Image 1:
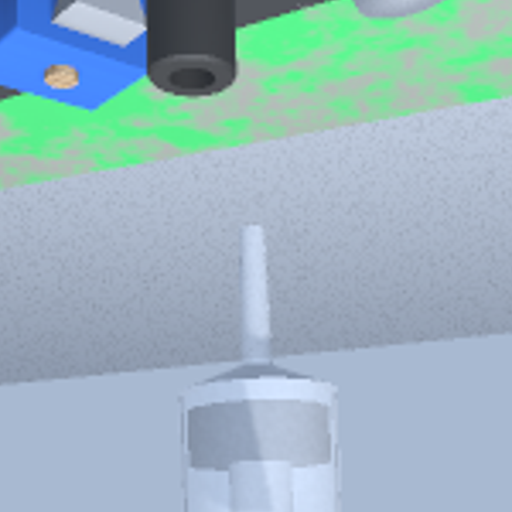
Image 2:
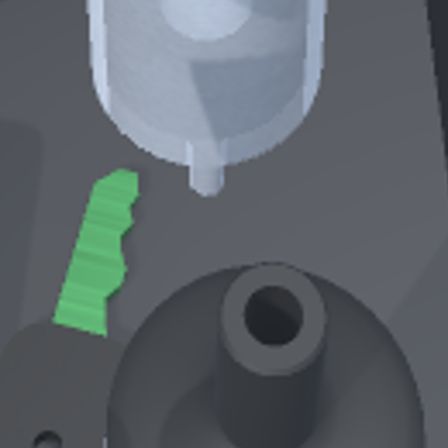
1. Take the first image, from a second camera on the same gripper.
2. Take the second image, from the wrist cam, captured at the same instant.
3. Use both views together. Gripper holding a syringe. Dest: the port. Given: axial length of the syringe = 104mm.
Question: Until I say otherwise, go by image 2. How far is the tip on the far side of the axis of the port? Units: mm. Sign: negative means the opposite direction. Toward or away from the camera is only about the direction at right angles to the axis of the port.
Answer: 3.7
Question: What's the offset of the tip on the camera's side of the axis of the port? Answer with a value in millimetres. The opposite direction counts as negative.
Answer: -3.7
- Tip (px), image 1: (251, 229)
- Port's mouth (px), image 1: (192, 78)
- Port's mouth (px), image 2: (273, 315)
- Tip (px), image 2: (206, 178)
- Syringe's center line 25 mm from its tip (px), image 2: (206, 8)
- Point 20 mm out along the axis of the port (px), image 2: (282, 197)
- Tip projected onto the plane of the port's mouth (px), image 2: (204, 268)
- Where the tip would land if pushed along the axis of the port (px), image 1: (248, 93)
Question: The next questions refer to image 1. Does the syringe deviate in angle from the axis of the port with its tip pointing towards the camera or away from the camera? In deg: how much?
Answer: 0 degrees
